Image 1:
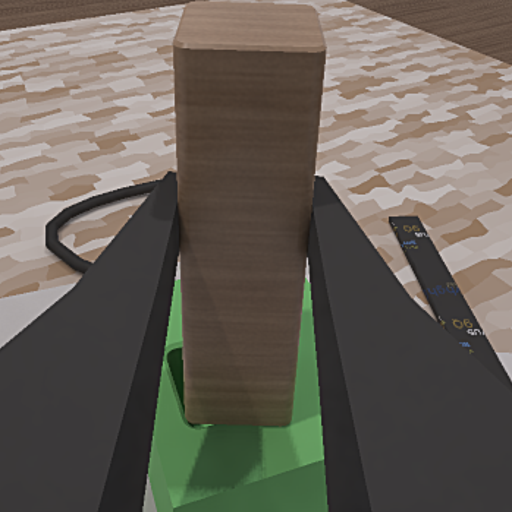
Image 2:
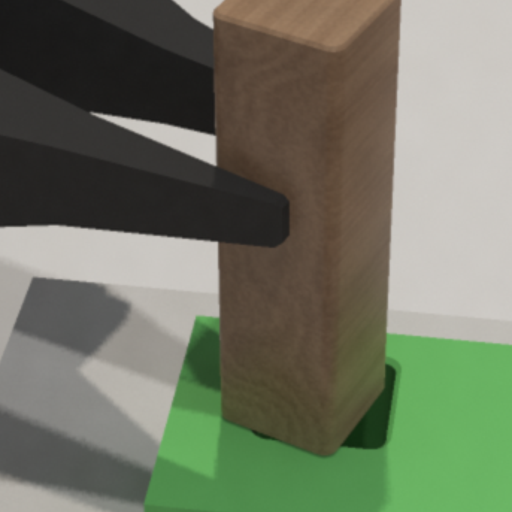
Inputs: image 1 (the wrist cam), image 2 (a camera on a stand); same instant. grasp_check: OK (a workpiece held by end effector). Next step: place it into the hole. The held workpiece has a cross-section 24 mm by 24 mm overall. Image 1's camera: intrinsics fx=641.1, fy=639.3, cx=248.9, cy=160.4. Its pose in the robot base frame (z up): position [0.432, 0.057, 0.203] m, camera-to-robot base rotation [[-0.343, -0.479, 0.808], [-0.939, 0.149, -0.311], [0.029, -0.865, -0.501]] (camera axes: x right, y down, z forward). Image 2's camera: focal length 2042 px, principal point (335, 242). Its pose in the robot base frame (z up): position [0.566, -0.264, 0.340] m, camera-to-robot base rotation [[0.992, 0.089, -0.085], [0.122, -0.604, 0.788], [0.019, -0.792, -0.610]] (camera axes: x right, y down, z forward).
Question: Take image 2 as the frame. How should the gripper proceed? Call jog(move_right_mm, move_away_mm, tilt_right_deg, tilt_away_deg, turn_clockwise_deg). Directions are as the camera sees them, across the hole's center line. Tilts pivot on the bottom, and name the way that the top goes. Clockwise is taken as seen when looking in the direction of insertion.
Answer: jog(4.4, 1.6, 0, 0, -21)
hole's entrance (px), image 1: (225, 372)
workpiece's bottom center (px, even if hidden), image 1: (239, 383)
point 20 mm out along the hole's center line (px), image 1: (226, 310)
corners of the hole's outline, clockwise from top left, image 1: (163, 348), (255, 326), (292, 398), (190, 428)
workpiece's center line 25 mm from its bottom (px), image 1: (241, 303)
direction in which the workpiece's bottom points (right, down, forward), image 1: [-0.03, 0.87, 0.50]
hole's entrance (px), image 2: (326, 396)
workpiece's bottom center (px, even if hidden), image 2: (303, 401)
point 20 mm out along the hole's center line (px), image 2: (328, 315)
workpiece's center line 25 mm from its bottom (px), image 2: (304, 298)
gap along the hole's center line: 0 mm
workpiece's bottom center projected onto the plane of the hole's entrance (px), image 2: (303, 401)
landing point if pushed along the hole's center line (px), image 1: (239, 383)
